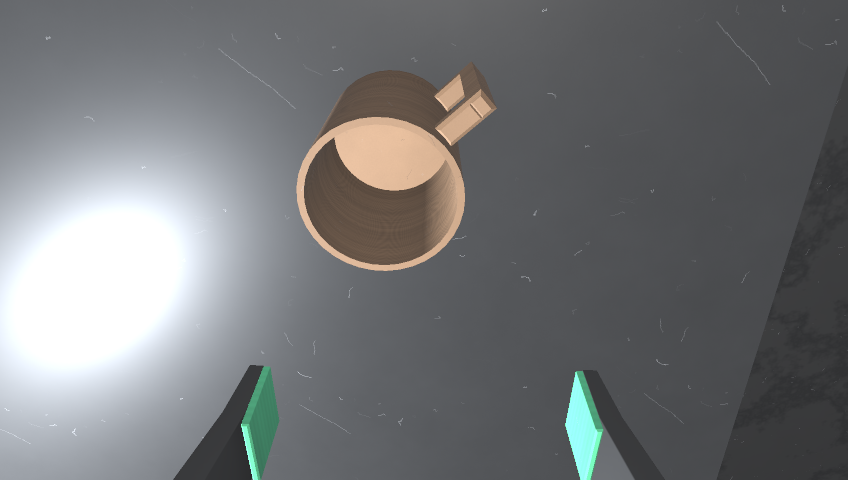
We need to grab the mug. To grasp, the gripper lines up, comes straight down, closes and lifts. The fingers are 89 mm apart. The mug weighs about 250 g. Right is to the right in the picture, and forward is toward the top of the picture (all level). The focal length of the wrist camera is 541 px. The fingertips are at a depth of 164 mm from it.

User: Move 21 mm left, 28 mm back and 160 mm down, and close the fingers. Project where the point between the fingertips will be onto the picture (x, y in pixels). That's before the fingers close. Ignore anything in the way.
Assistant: [390, 230]

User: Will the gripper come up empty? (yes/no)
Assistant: yes

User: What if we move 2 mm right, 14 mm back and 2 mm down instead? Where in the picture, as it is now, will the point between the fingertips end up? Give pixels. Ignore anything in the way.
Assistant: [429, 425]

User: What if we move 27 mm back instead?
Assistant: [422, 455]

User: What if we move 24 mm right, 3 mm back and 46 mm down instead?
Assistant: [487, 311]

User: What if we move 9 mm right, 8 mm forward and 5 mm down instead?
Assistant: [451, 365]
